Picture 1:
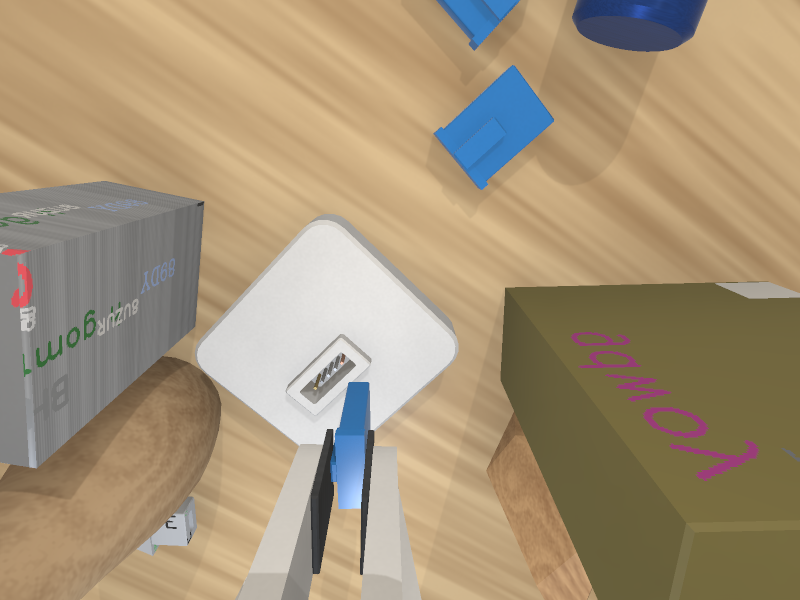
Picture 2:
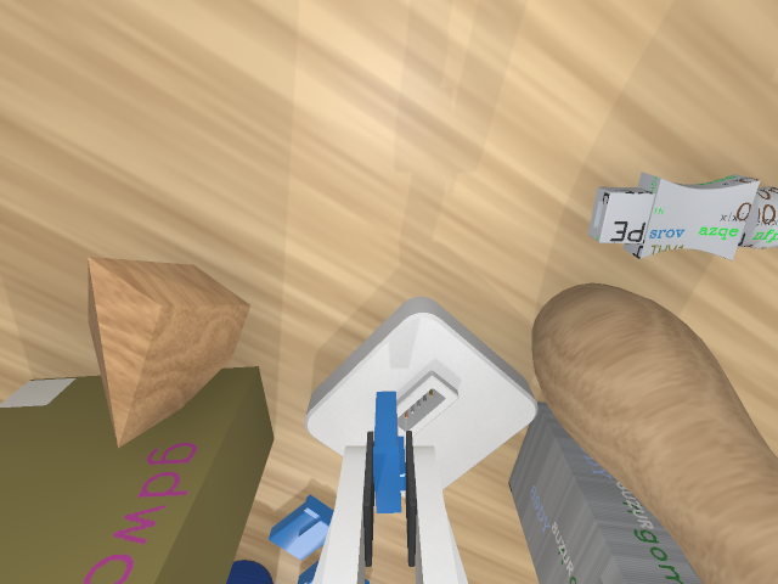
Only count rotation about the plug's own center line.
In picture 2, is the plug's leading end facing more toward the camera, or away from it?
away

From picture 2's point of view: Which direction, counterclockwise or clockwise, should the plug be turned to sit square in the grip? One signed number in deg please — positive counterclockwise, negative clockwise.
-2
